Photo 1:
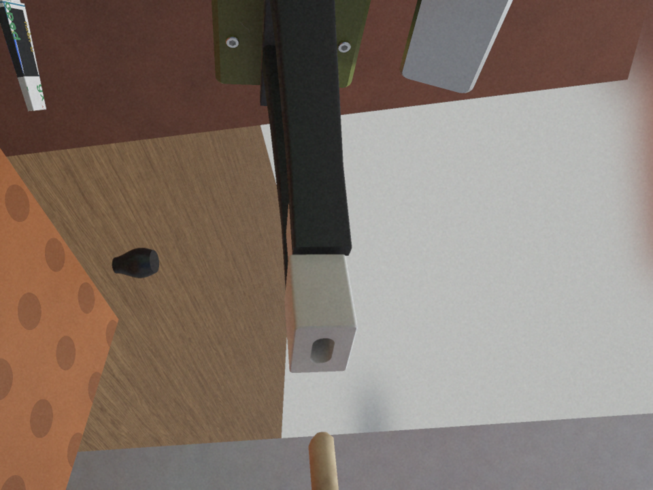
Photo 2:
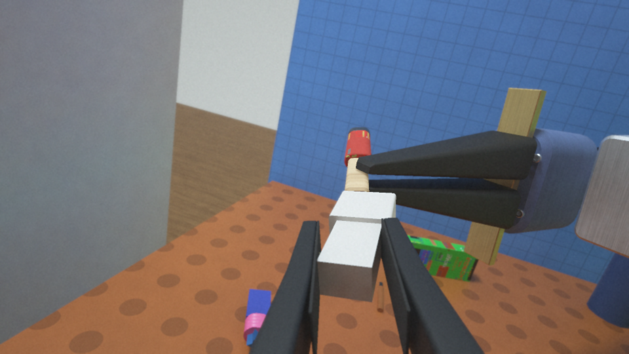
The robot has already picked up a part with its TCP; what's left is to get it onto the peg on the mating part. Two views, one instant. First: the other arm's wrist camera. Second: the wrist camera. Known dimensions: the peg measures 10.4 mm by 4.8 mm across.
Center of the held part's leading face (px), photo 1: (322, 351)
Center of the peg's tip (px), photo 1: (320, 436)
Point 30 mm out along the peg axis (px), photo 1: (309, 311)
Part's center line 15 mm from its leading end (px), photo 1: (316, 297)
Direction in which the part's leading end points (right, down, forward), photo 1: [0.11, 0.74, -0.66]
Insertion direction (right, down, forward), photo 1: [0.09, 0.84, -0.54]
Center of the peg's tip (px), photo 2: (356, 193)
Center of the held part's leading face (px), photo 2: (368, 208)
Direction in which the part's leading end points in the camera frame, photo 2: [0.29, -0.35, 0.89]
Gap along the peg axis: 17.7 mm
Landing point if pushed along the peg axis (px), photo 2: (368, 190)
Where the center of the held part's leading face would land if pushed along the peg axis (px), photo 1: (329, 430)

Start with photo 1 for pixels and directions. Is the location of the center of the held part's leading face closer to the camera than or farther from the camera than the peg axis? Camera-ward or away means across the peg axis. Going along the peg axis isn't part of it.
Closer

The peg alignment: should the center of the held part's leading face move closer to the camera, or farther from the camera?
Farther

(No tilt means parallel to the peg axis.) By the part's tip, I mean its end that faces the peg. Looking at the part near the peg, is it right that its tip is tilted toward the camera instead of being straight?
Yes

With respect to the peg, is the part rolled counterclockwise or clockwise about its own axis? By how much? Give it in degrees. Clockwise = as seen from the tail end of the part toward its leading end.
0°

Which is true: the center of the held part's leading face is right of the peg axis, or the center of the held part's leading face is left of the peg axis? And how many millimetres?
2.2 mm right

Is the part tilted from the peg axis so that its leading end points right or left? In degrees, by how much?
1° right

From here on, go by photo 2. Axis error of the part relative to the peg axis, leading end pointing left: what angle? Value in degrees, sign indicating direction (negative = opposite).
-9

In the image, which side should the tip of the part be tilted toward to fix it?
Left
